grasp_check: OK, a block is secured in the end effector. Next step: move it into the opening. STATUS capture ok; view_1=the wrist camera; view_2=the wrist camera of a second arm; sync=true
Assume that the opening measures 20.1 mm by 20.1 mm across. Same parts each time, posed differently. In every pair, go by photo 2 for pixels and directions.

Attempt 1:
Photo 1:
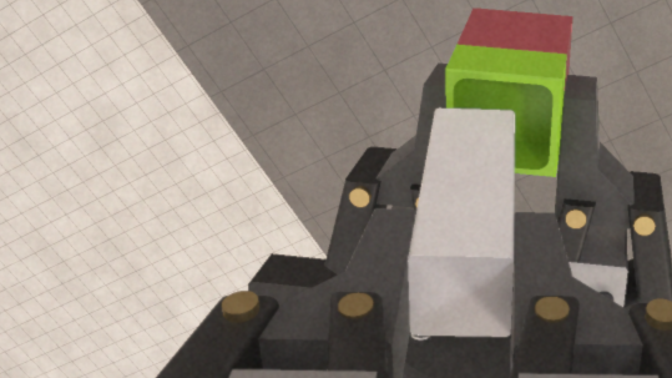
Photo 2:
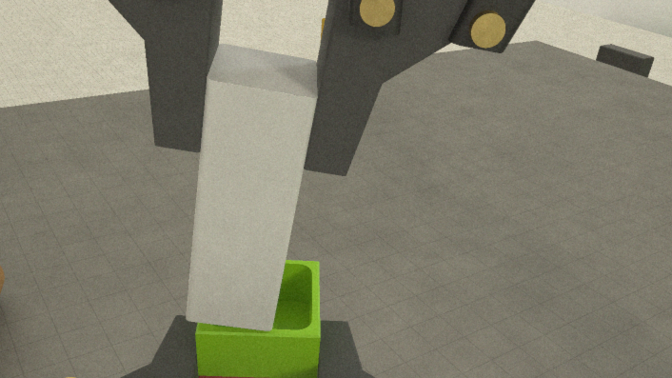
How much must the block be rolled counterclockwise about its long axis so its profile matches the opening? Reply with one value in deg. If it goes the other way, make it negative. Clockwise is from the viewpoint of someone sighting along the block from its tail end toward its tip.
0
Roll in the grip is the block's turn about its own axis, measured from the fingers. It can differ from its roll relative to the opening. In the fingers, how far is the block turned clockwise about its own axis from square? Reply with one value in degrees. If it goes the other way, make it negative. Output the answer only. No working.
0
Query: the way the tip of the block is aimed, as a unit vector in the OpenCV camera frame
[-0.19, 0.80, 0.56]

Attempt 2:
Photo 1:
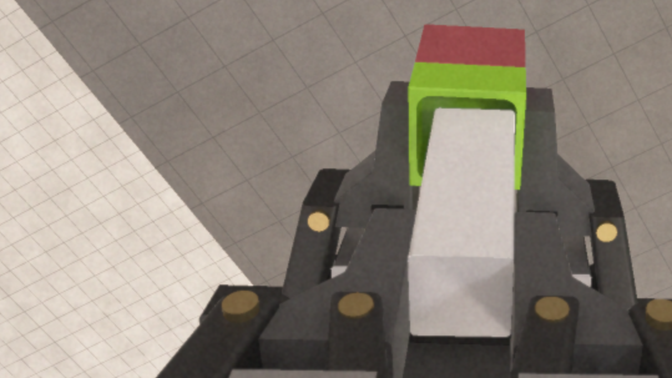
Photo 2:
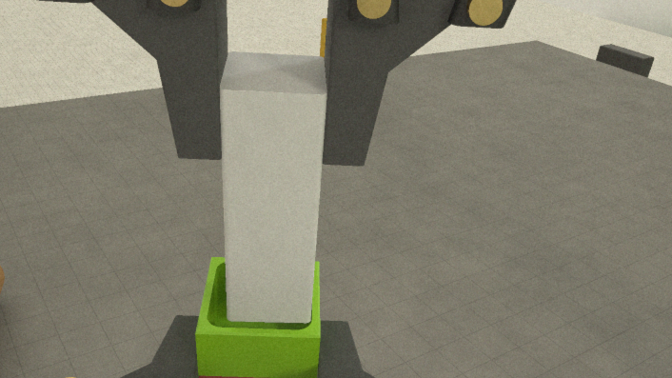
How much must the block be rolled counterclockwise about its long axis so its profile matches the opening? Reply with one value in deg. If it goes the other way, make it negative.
-1
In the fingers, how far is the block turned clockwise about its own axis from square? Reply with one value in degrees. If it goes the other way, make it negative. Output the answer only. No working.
0
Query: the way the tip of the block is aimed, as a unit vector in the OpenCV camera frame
[-0.07, 0.81, 0.59]

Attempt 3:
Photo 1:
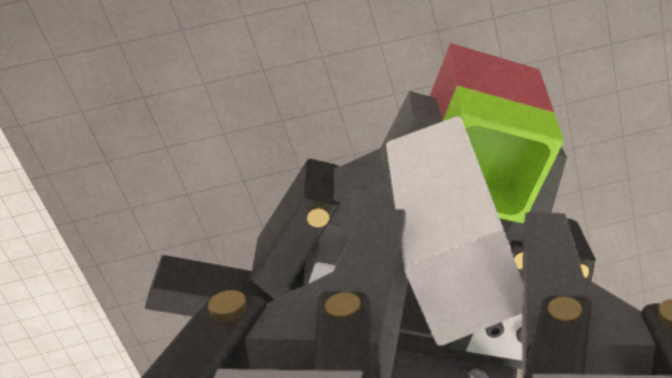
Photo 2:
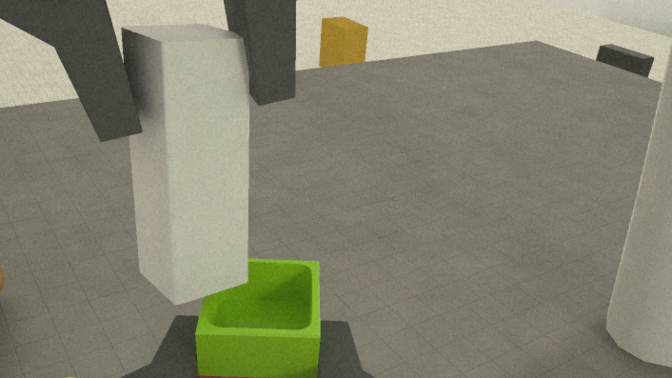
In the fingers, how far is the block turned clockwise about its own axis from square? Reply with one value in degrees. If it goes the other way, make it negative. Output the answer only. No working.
-19
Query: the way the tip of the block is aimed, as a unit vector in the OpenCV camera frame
[-0.07, 0.90, 0.44]

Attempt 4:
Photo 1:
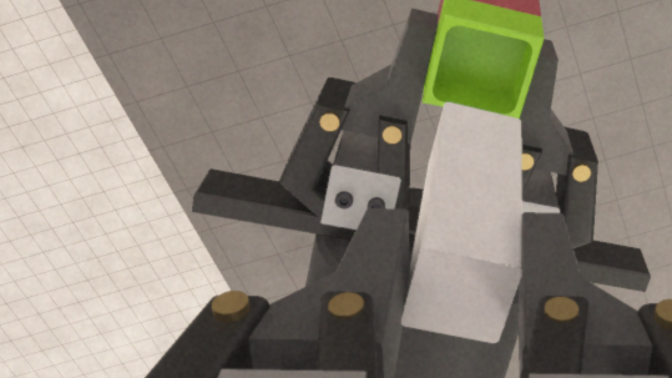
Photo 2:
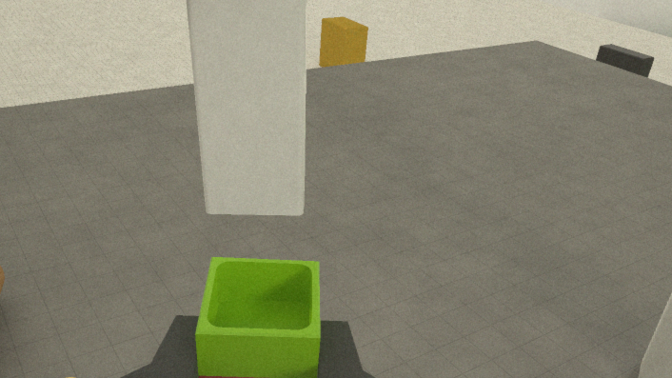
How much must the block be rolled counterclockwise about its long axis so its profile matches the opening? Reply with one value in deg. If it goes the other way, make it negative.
0
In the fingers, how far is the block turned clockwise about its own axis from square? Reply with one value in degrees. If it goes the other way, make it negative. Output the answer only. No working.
13
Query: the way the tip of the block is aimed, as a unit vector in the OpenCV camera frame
[-0.03, 0.82, 0.57]

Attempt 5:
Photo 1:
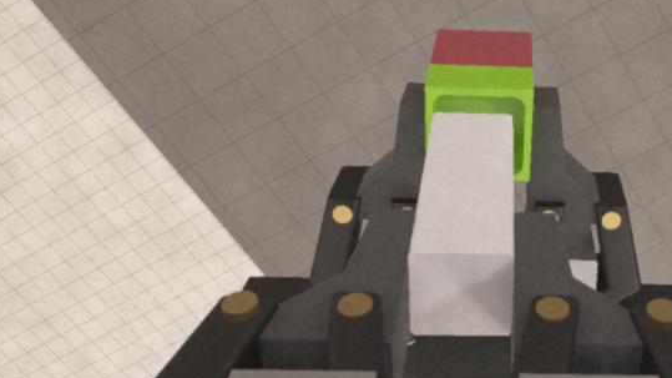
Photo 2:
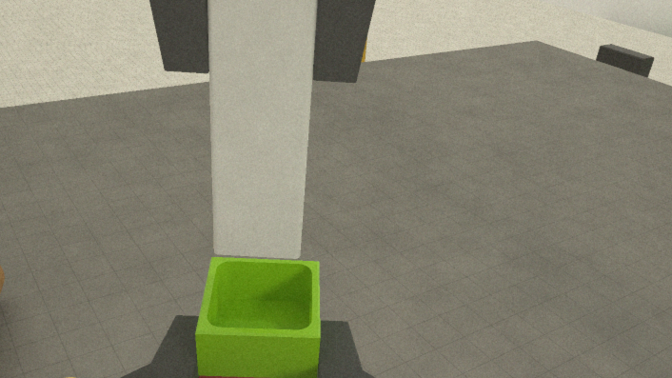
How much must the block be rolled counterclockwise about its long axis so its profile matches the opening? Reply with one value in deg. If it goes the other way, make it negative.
0
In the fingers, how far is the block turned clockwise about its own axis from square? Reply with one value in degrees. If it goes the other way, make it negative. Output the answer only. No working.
0
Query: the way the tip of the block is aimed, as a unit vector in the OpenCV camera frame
[-0.08, 0.82, 0.57]
